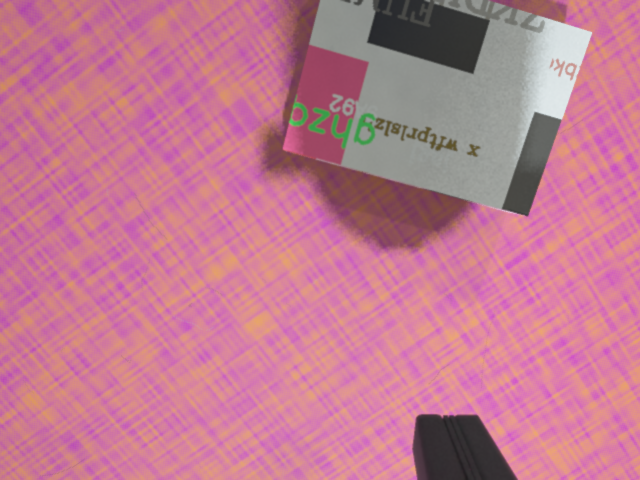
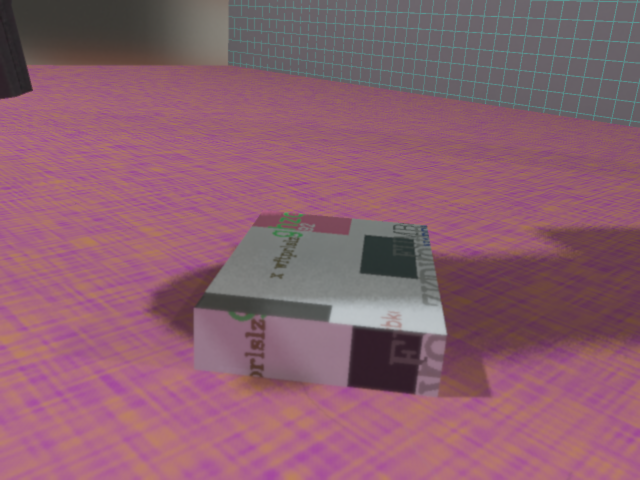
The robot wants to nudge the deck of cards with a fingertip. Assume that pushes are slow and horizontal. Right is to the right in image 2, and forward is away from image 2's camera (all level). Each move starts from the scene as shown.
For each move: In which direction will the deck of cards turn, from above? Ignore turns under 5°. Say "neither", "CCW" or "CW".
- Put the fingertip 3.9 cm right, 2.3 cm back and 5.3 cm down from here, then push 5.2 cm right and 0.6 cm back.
CCW
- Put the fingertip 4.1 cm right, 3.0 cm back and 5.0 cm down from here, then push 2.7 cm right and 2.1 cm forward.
CCW
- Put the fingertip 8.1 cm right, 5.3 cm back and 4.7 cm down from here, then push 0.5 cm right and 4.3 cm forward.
neither
